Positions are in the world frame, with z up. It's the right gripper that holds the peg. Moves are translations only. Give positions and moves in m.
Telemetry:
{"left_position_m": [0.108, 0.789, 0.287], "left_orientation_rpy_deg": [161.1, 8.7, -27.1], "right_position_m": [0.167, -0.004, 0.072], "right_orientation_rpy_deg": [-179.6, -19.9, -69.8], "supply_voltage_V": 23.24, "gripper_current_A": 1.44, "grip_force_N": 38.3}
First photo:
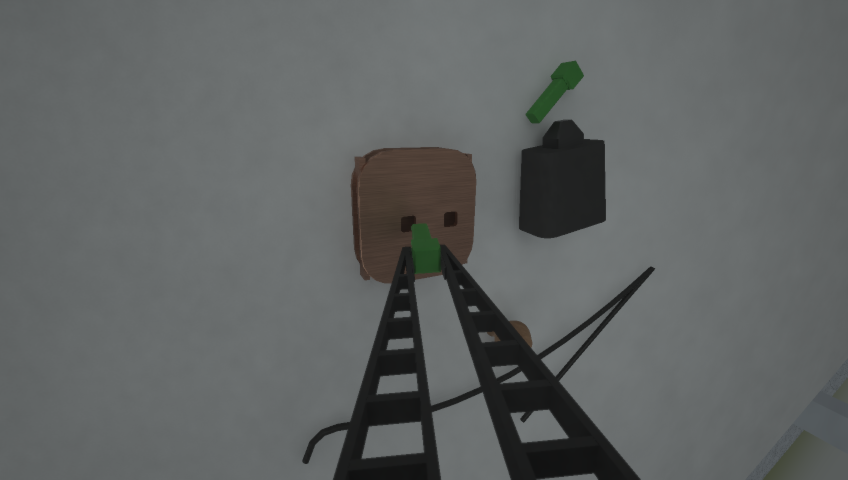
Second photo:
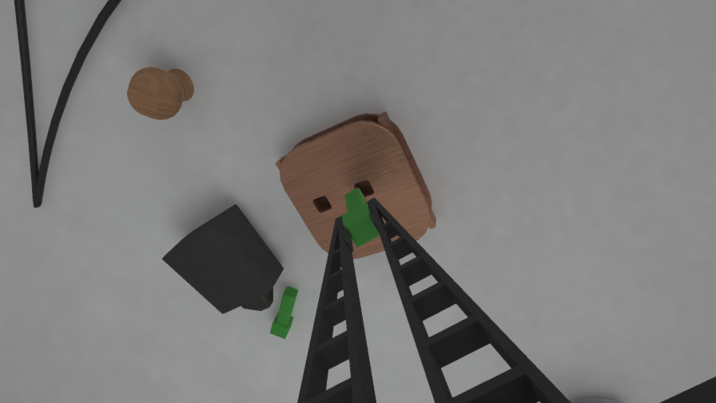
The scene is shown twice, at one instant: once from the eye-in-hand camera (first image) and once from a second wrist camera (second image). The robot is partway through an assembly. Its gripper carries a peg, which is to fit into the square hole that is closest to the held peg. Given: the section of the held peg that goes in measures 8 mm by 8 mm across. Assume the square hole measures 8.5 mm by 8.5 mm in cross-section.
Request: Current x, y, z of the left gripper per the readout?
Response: [0.108, 0.789, 0.287]
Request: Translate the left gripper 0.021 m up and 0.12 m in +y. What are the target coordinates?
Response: [0.108, 0.909, 0.308]
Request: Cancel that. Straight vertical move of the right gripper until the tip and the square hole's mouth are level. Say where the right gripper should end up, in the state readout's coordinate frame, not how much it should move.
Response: [0.167, -0.004, 0.061]
